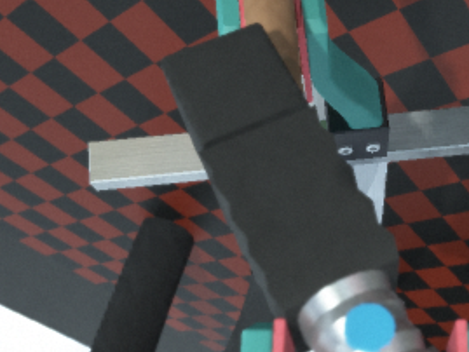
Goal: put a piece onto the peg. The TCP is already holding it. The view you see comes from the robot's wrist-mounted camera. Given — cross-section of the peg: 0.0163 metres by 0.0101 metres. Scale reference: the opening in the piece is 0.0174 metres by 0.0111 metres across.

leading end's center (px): (225, 91)
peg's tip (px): (277, 84)
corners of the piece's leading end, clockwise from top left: (157, 57), (260, 19), (280, 119), (196, 153)
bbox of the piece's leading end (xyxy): [157, 19, 280, 153]
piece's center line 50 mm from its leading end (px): (342, 305)
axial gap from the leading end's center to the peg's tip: 4 mm
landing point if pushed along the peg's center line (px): (225, 77)
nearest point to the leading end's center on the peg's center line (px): (278, 99)

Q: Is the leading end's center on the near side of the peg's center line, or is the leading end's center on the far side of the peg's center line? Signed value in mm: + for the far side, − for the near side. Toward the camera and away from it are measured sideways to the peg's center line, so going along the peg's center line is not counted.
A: -2

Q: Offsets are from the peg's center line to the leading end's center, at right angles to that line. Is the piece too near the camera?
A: Yes

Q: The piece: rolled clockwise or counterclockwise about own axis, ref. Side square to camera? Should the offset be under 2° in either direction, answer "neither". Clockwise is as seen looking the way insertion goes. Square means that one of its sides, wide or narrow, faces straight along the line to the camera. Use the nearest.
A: clockwise

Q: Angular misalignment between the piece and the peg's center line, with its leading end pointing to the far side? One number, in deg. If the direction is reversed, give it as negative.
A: 3.5

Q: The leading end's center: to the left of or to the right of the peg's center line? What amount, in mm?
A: left, 10 mm

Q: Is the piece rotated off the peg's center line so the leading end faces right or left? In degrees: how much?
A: left, 19.9°
